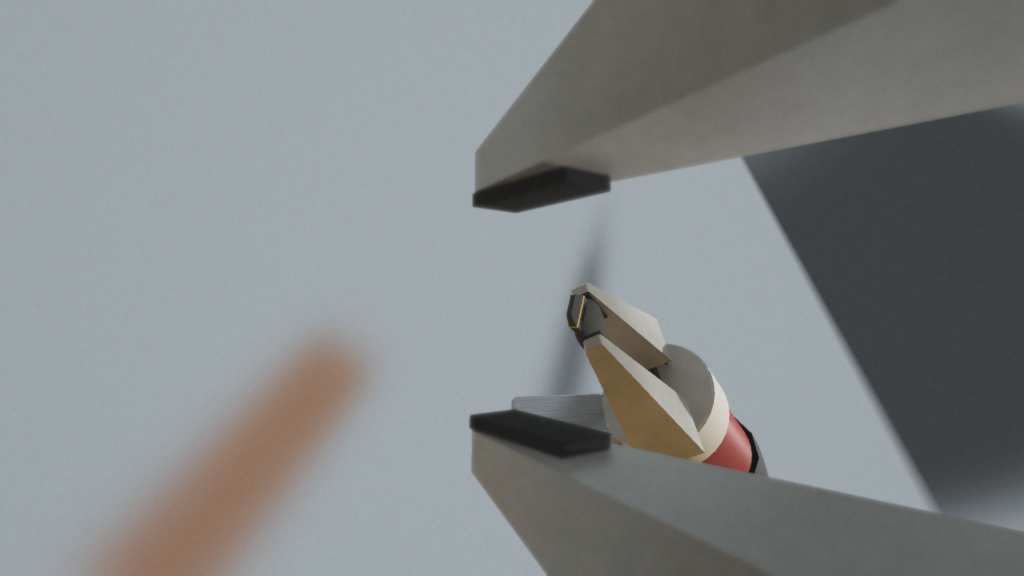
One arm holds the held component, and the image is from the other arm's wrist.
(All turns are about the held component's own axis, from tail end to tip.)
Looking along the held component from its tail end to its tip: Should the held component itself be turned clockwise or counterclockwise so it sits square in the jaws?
clockwise
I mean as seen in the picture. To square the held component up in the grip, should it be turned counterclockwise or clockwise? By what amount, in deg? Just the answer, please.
24° counterclockwise
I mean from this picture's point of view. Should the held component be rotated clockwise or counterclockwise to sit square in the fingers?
counterclockwise
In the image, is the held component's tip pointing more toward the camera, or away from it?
toward
